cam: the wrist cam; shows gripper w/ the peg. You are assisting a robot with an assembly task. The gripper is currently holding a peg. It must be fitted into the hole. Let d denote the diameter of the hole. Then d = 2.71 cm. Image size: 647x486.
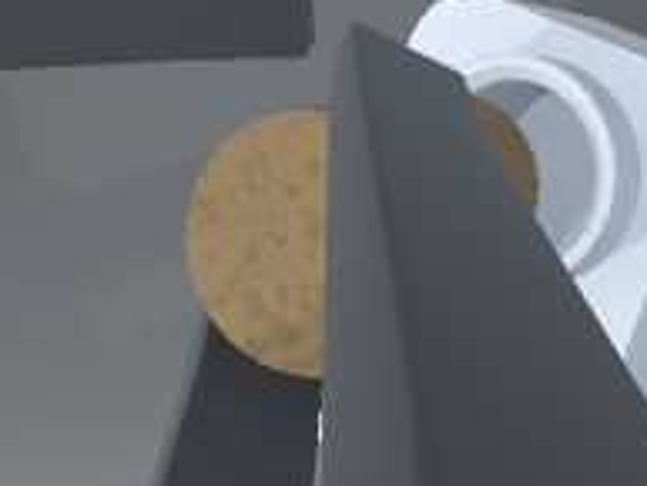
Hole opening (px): [505, 168]
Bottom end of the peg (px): [447, 182]
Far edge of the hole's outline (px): [429, 167]
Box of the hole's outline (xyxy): [429, 78, 589, 260]
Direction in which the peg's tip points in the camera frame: [0.34, 0.08, 0.94]
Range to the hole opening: 20.7 cm
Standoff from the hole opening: 15 mm
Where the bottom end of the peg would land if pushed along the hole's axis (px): [498, 182]
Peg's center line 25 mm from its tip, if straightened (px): [345, 181]
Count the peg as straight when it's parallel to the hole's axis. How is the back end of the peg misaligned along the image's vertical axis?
Tilted down
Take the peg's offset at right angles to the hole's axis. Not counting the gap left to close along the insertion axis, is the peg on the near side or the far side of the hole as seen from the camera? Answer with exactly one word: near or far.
far
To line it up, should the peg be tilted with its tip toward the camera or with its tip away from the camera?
Tilt it 18.2° with its tip toward the camera.
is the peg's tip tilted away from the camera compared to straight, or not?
yes
